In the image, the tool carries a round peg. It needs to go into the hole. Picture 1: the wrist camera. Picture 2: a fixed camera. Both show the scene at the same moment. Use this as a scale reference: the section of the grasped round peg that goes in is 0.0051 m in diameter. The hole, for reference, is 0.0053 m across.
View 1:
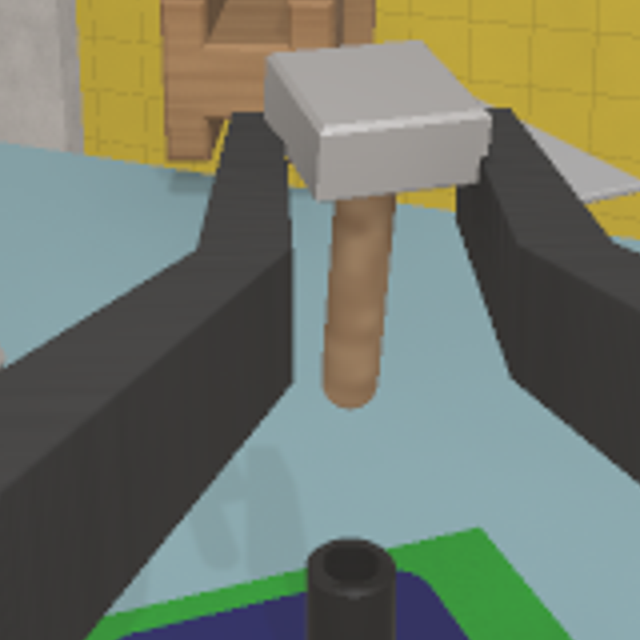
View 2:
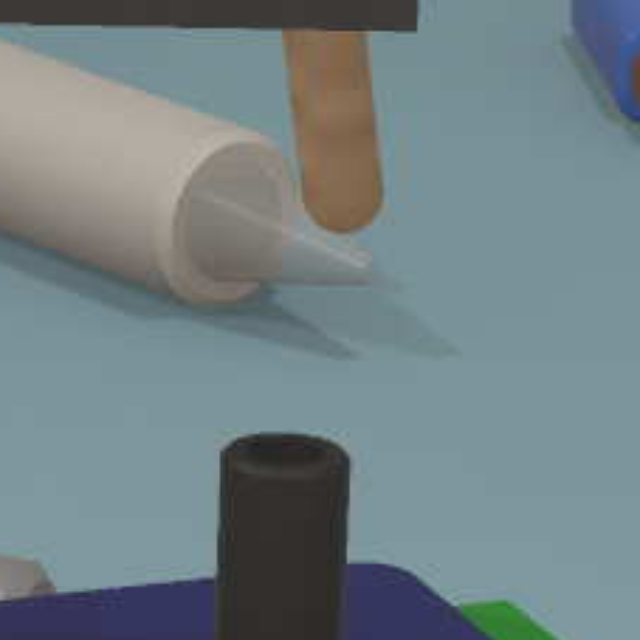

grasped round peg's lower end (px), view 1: (347, 402)
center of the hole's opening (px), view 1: (351, 563)
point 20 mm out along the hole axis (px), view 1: (352, 367)
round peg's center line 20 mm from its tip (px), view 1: (364, 211)
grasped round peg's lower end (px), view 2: (346, 230)
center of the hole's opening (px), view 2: (285, 451)
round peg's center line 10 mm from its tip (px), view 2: (329, 78)
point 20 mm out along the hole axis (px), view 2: (297, 147)
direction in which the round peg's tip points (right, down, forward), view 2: [0.05, 0.89, 0.45]
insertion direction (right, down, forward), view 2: [-0.09, 0.92, 0.38]
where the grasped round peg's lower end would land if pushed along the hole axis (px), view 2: (337, 451)
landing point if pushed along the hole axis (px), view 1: (347, 540)

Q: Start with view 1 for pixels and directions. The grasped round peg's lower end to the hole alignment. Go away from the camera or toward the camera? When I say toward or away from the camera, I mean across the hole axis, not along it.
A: toward

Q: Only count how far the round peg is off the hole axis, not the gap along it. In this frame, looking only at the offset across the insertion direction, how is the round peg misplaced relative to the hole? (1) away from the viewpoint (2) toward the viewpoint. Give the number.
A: 1

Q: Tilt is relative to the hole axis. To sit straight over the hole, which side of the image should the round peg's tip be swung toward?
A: Right

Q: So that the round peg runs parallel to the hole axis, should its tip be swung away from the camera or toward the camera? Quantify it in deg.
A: 8 degrees toward

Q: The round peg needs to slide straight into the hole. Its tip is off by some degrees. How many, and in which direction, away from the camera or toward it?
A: 8 degrees, away from the camera.

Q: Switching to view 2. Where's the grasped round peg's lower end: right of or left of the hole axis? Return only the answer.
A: right

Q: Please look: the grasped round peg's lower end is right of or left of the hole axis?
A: right
